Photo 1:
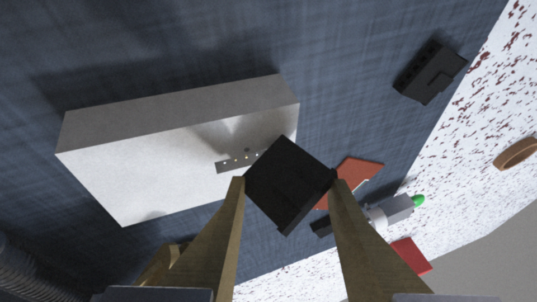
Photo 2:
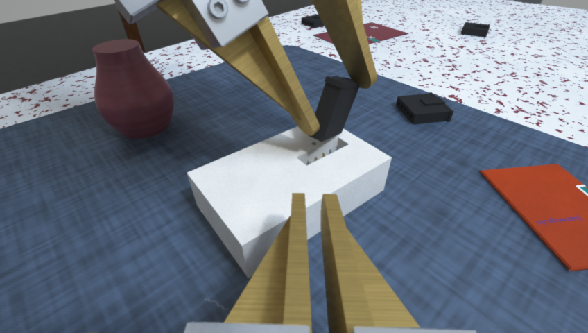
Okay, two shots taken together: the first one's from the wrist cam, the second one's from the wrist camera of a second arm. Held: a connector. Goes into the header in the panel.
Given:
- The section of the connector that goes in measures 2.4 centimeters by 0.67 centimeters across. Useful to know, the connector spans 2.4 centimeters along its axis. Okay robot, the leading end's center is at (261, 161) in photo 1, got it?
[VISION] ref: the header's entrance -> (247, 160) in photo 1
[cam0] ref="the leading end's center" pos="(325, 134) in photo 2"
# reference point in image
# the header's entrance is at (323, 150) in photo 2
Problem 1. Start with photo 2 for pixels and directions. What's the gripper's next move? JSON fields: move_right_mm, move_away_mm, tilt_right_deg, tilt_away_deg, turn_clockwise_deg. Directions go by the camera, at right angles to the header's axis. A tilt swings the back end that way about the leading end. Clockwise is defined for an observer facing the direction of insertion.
{"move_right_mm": -0.5, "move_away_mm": -5.1, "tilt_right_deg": -16, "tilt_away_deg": -17, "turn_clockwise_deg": 22}
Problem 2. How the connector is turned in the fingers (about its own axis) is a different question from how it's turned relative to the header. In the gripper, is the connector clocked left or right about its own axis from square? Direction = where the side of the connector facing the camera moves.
Right
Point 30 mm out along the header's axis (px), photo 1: (274, 231)
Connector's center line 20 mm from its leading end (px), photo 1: (302, 196)
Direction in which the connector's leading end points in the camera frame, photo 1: [-0.67, -0.55, 0.49]
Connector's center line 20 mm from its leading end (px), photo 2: (342, 89)
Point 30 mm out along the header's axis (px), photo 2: (327, 84)
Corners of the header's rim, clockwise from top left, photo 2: (296, 157), (338, 137), (349, 144), (306, 165)
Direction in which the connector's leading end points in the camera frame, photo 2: [-0.29, 0.87, 0.39]
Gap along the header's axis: 4.9 mm
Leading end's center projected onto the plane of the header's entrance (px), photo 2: (325, 143)
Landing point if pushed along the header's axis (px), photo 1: (257, 152)
